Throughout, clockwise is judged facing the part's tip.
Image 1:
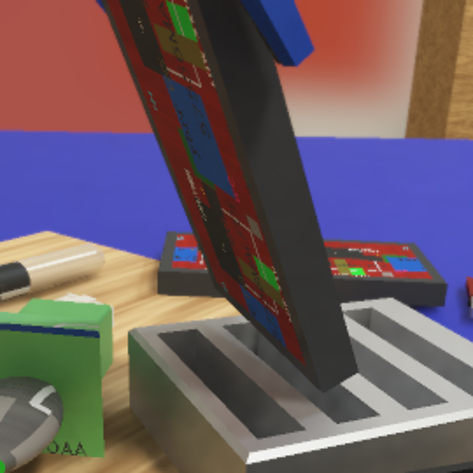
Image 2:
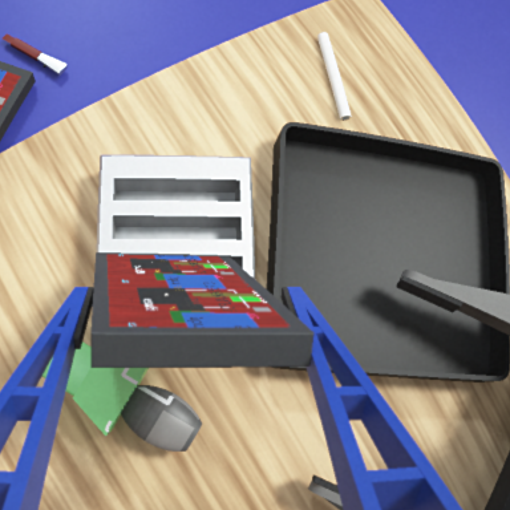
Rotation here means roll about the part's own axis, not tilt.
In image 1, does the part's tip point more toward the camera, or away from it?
away
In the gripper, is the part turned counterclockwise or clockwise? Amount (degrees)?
counterclockwise, 2.7°
